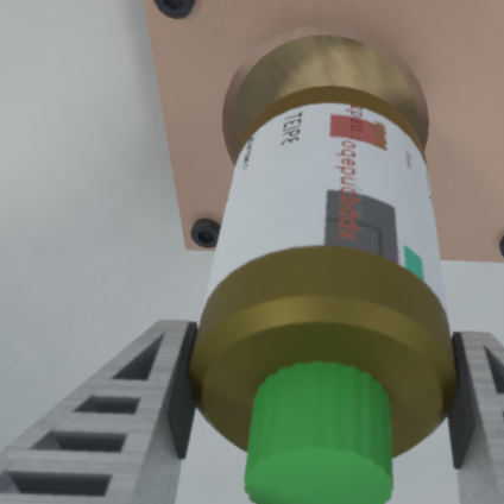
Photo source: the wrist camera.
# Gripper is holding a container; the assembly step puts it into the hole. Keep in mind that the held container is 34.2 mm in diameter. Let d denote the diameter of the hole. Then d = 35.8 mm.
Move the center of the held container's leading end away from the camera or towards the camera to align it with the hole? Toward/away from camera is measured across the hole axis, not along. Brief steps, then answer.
Leading end at (332, 172), hole at (325, 133)
Gap along the axis ≈ 11.1 mm
Pushed straight in, it lands at (333, 141)
Its miss has a component of 7.6 px away from the camera
Scale that way ≈ 4.77 px/mm
Offset = 7.6 / 4.77 = 1.6 mm
=> towards

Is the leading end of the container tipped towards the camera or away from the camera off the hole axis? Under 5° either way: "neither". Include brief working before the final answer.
Leading end at (332, 172)
50 mm back along its center line: (323, 380)
If it were straight, that would be at (324, 380)
The difference has a component of 0.3 px away from the camera
At about 4.94 px/mm, that's 0.3 / 4.94 = 0.1 mm
Its rear end leans asin(0.1 / 50) = 0° that way
=> neither
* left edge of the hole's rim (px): (232, 128)
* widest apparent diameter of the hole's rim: 186 px
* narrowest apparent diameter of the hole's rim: 172 px
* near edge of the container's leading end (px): (336, 92)
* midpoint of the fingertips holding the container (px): (324, 349)
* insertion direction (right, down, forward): [0.02, -0.74, 0.67]
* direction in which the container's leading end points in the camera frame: [0.02, -0.74, 0.67]
